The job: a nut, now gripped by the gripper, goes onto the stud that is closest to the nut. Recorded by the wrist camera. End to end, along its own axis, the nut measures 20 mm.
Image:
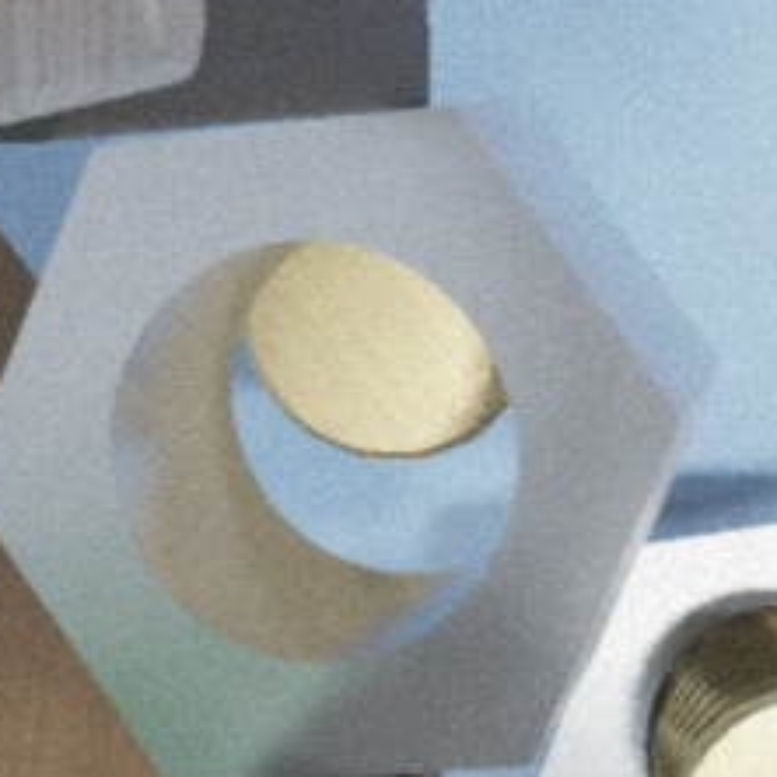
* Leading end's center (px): [404, 393]
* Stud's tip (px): [393, 306]
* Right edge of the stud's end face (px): [537, 306]
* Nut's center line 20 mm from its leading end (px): [311, 450]
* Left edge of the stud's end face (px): [248, 306]
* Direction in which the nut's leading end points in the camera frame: [0.17, -0.03, 0.99]
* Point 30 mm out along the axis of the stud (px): [343, 338]

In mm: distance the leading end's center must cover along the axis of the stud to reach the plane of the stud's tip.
Unclear from nearly end-on: probably 6 to 21 mm. A look from the side would settle it.
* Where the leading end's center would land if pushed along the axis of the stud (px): [418, 376]
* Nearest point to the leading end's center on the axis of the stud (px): [376, 317]

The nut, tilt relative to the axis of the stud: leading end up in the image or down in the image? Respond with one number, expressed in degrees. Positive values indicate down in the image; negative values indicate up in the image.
-3

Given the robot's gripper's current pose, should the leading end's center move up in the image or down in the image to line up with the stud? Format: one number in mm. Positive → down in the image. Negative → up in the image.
-5.3

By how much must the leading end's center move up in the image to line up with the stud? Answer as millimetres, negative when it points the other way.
5.3

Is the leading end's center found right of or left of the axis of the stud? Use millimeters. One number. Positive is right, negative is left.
1.9

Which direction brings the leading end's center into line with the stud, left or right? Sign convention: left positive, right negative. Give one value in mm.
1.9
